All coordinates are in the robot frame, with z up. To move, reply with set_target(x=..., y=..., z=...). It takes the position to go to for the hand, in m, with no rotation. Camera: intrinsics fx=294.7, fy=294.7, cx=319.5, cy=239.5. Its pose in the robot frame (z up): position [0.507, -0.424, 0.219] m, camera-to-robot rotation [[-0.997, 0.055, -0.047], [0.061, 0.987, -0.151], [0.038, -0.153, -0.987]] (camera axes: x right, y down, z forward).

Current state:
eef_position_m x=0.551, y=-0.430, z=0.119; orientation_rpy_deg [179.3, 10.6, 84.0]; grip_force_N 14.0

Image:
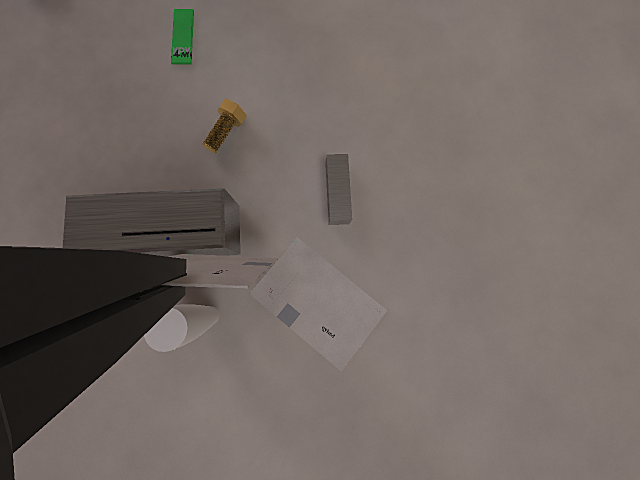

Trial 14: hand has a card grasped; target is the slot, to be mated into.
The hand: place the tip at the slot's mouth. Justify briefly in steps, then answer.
Now at x=0.551, y=-0.430, z=0.119
Move by x=0.038, y=-0.018, z=-0.006
x: 0.551 + 0.038 = 0.589
y: -0.430 - 0.018 = -0.448
z: 0.119 - 0.006 = 0.113
Final answer: set_target(x=0.589, y=-0.448, z=0.113)

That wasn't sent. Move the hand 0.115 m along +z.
set_target(x=0.551, y=-0.430, z=0.234)
